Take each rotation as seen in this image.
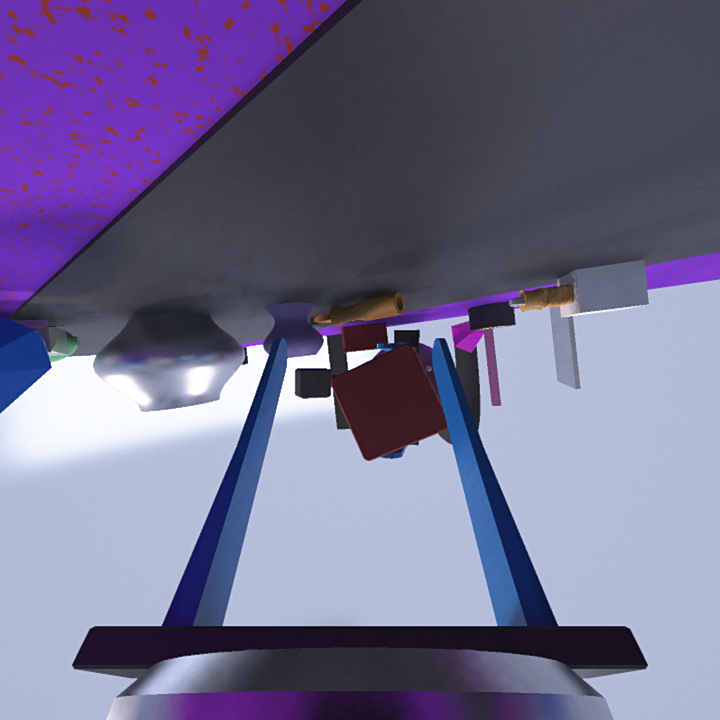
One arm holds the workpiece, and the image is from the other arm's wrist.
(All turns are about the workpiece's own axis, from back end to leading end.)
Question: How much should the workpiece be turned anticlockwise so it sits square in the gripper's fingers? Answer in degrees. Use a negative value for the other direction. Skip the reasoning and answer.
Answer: -26
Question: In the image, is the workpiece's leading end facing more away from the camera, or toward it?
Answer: Toward
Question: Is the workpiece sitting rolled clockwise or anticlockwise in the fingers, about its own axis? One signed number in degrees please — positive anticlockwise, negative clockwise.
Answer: 26
